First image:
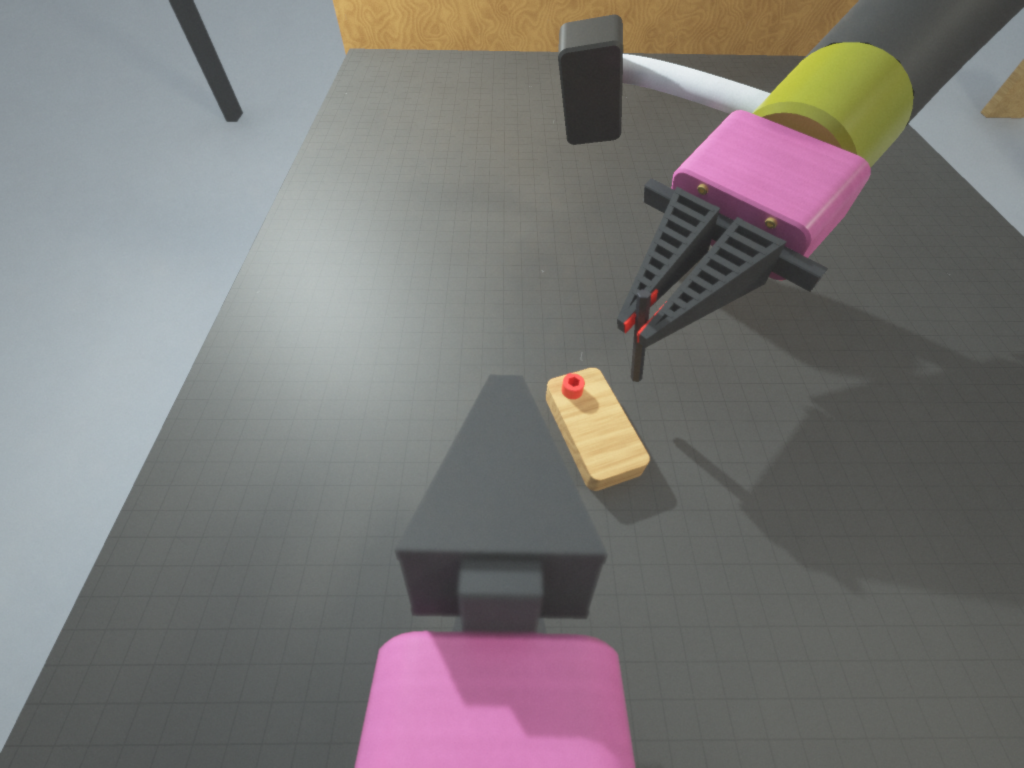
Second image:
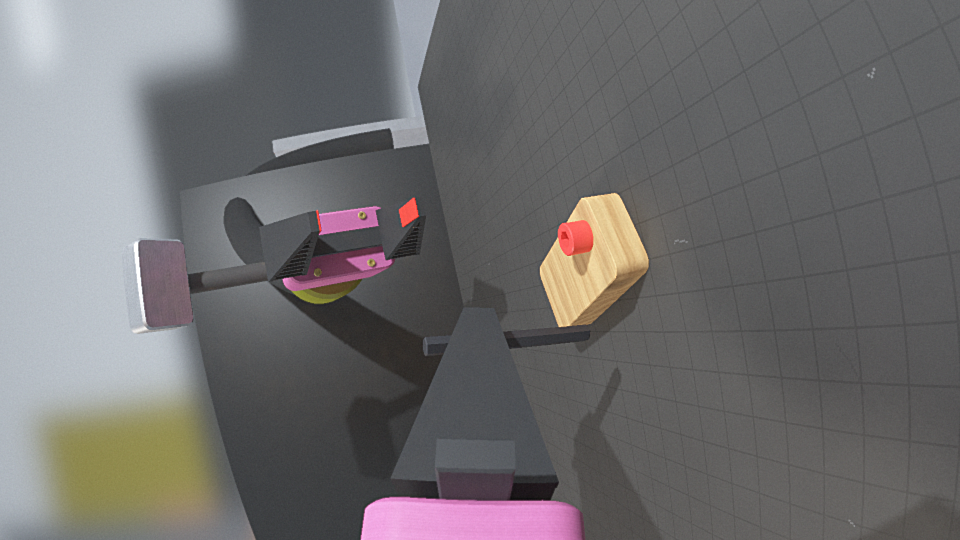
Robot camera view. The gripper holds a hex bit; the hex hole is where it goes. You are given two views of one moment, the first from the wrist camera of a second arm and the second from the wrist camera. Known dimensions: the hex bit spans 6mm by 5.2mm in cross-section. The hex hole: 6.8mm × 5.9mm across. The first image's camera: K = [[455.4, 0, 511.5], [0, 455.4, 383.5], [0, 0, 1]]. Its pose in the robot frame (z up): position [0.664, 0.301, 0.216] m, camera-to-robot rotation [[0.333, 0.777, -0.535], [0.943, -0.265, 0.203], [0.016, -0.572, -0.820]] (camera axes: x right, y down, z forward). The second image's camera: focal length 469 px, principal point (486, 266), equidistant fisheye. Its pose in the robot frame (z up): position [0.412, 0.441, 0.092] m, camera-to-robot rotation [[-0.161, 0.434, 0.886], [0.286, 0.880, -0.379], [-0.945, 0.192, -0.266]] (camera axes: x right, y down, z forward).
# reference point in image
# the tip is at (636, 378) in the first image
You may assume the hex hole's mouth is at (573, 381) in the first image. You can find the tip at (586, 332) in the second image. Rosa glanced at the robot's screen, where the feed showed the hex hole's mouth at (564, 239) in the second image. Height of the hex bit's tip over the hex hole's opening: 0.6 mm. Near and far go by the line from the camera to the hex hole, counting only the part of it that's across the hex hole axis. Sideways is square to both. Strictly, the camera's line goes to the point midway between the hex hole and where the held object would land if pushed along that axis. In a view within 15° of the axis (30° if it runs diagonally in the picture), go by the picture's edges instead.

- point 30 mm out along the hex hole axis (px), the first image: (582, 344)
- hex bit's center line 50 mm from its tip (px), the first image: (643, 304)
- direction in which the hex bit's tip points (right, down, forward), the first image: [0.14, 0.65, 0.75]
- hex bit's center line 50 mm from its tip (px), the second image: (444, 345)
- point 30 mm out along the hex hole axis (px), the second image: (483, 255)
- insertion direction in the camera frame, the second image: [0.94, -0.19, 0.27]
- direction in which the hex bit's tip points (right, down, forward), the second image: [0.94, -0.02, 0.35]
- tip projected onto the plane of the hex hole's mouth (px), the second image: (588, 332)
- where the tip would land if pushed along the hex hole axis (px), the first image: (636, 379)

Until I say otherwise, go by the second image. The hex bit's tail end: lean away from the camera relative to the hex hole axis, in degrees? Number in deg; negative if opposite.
-6

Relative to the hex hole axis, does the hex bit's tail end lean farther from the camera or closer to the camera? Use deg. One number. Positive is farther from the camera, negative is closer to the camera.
-6

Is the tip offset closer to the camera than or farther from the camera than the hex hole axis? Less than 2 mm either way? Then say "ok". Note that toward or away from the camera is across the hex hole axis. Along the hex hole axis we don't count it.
ok

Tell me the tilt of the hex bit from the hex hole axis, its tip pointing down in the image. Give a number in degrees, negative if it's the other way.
9

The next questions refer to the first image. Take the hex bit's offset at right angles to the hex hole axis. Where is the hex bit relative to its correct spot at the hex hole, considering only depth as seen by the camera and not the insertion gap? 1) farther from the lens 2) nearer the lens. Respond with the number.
1

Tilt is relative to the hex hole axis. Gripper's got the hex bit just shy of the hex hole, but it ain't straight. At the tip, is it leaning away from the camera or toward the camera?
Toward

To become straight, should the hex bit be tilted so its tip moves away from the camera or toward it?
It should be tilted so its tip moves away from the camera.

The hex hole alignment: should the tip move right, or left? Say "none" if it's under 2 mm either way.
left
